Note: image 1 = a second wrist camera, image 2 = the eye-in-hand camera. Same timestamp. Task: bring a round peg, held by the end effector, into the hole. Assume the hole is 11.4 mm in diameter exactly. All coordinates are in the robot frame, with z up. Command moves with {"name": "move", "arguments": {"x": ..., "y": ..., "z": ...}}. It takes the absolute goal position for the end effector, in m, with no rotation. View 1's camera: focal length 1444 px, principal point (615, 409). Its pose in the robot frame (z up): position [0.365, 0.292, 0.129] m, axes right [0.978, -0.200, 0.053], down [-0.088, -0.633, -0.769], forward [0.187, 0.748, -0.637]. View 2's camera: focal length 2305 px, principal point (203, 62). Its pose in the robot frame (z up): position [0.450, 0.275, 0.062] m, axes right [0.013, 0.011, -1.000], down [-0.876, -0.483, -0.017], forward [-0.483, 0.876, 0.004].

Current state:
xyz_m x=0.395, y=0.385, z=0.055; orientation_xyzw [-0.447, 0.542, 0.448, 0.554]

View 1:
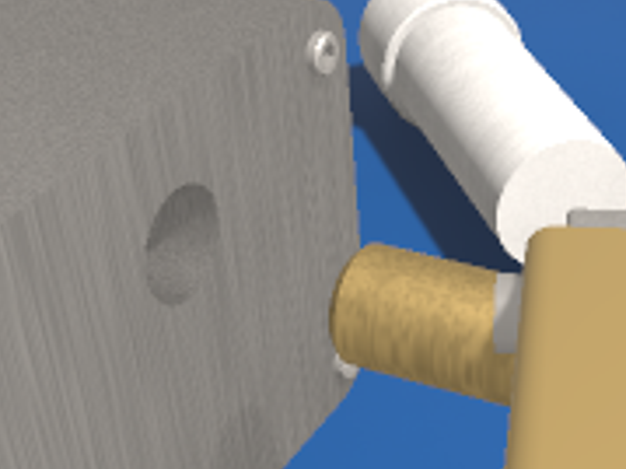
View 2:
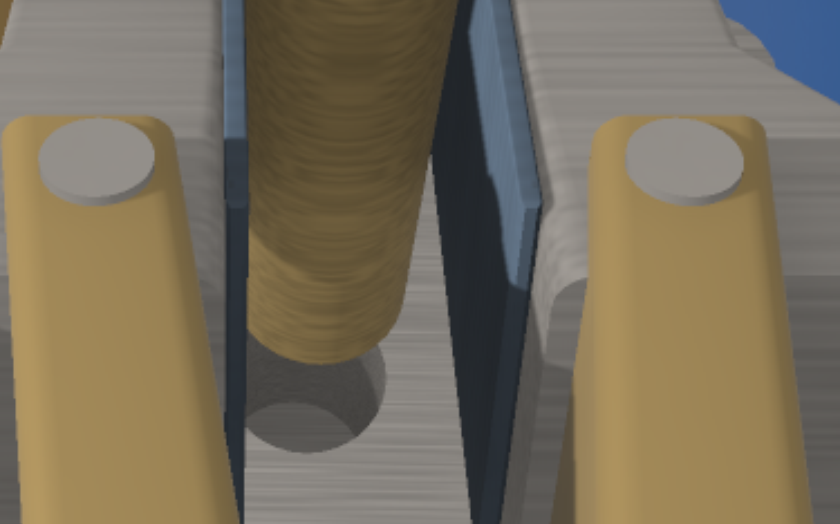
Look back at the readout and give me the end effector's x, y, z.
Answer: x=0.395, y=0.385, z=0.055

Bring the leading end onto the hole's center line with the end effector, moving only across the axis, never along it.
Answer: {"name": "move", "arguments": {"x": 0.396, "y": 0.386, "z": 0.055}}

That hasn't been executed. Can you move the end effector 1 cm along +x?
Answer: {"name": "move", "arguments": {"x": 0.405, "y": 0.385, "z": 0.055}}

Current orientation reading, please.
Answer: [-0.447, 0.542, 0.448, 0.554]
